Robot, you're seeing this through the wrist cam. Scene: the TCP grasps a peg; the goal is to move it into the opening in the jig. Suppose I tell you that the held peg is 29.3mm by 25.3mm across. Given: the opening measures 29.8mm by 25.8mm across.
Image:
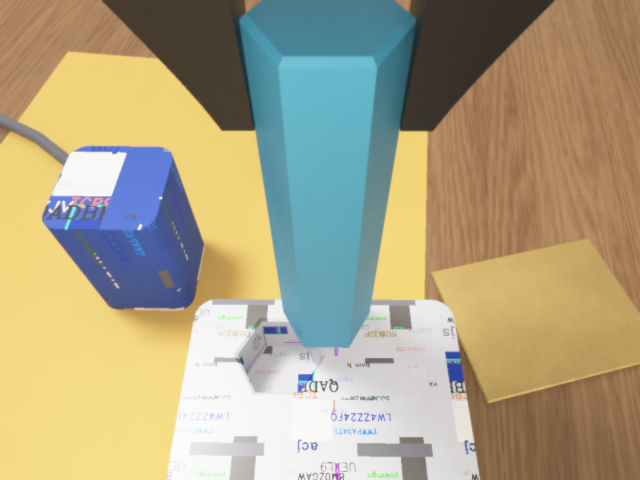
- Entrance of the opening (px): x=279, y=354
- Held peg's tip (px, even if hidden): x=326, y=313
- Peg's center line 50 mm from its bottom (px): x=326, y=225
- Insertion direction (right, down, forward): [0.01, 0.57, 0.82]
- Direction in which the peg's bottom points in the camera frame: [0.00, 0.57, 0.82]
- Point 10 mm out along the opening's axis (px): x=277, y=342
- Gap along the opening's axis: 10.5 mm
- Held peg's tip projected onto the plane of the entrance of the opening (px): x=326, y=327
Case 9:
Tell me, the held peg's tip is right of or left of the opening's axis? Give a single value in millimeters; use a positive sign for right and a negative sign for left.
17.2
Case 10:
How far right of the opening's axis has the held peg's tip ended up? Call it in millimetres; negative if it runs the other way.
17.2
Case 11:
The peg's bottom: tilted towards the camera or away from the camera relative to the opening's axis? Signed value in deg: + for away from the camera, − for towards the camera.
0
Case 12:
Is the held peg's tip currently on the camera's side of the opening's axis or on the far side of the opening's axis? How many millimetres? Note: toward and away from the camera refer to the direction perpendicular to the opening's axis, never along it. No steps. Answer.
Far side, 8.4 mm
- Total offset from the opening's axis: 19.1 mm
